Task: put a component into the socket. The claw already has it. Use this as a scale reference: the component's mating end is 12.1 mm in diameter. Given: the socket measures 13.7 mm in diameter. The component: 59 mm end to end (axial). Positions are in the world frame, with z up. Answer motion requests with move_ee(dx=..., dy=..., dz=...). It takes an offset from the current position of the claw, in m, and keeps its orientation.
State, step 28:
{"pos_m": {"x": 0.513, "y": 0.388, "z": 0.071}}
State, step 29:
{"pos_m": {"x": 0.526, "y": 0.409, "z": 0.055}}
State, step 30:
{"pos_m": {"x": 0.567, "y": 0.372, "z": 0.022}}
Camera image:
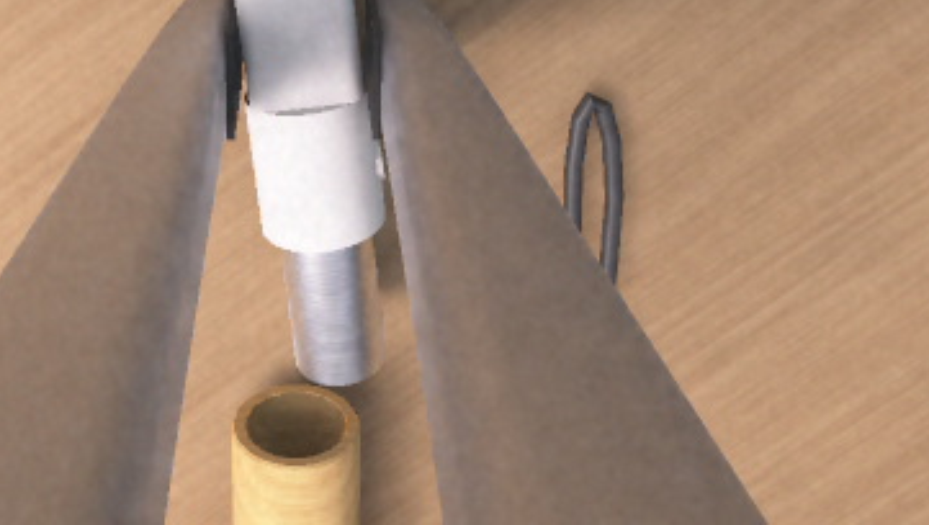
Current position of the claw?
{"x": 0.567, "y": 0.372, "z": 0.022}
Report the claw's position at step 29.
{"x": 0.526, "y": 0.409, "z": 0.055}
